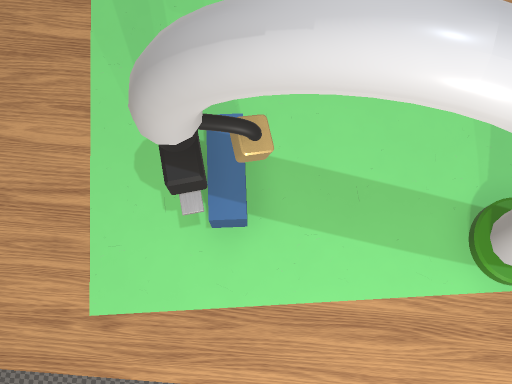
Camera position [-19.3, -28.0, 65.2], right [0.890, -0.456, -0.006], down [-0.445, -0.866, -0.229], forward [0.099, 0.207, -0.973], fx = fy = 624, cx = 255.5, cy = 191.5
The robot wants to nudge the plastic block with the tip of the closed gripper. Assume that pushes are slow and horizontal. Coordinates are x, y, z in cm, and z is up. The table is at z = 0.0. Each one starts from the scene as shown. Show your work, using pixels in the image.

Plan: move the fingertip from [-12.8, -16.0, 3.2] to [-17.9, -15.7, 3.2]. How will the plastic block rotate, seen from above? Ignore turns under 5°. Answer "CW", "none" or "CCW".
Center of mass: [227, 171]
Path: [262, 201] to [216, 221]
Looking along the push, its line passes 4.6 cm left of the center of mass.
Pushing on the left turns it clockwise.
Answer: CW

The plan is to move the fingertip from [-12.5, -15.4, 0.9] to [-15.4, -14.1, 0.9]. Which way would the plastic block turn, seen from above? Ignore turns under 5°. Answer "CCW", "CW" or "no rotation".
Center of mass: [227, 171]
Path: [263, 199] to [232, 201]
Looking along the push, its line passes 2.9 cm left of the center of mass.
Pushing on the left turns it clockwise.
Answer: CW
